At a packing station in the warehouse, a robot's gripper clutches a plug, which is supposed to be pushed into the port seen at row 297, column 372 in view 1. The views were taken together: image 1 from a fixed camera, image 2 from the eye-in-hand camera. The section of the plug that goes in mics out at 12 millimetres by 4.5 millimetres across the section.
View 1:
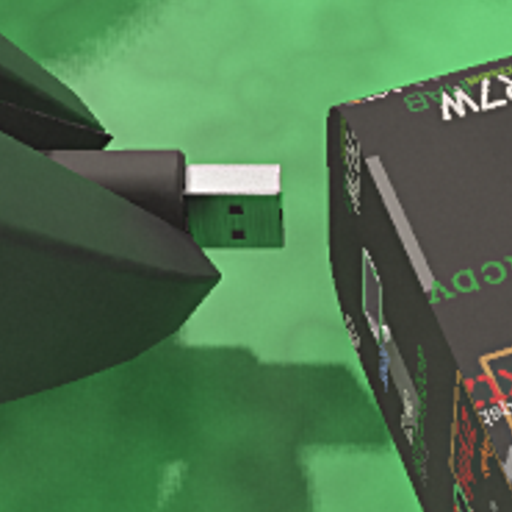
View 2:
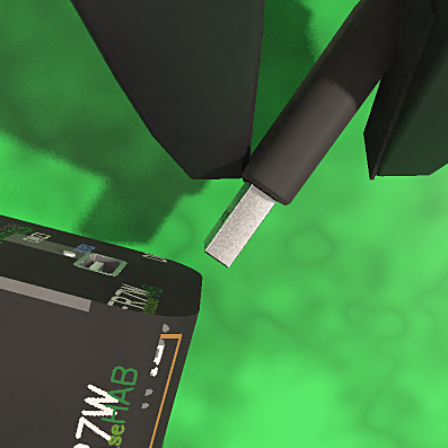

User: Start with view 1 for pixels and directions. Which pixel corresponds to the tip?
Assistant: (282, 207)

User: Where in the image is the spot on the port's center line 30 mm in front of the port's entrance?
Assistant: (134, 370)

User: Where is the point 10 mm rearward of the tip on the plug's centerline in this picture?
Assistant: (203, 207)

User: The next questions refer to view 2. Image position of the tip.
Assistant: (215, 254)

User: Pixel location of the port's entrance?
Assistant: (101, 263)

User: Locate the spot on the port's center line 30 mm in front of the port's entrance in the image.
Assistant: (147, 66)

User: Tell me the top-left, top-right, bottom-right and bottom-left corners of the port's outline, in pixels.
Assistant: (78, 265), (93, 253), (122, 261), (111, 274)

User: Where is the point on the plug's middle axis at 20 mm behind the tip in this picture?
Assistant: (293, 144)

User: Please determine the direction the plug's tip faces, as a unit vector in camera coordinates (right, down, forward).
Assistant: [-0.56, 0.80, 0.24]

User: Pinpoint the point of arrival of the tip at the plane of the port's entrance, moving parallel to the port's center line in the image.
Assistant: (205, 290)

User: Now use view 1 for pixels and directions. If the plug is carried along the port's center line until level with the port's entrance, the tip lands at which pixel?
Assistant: (326, 194)

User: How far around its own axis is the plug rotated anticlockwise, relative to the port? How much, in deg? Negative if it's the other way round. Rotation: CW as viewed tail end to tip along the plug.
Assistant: 1

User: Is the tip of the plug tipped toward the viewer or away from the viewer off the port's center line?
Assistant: toward

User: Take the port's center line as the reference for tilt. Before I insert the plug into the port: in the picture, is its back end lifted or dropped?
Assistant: Lifted

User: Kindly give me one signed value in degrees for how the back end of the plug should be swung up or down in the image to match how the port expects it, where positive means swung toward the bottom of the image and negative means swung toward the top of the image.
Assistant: +16°

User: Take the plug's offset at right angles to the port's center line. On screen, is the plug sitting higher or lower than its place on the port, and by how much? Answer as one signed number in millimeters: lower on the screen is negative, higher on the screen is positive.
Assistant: +14 mm

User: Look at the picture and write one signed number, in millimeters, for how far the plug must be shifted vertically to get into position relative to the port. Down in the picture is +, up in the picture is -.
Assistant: +14 mm

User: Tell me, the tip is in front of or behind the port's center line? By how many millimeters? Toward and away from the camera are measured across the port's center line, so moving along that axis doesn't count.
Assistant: behind, 10 mm
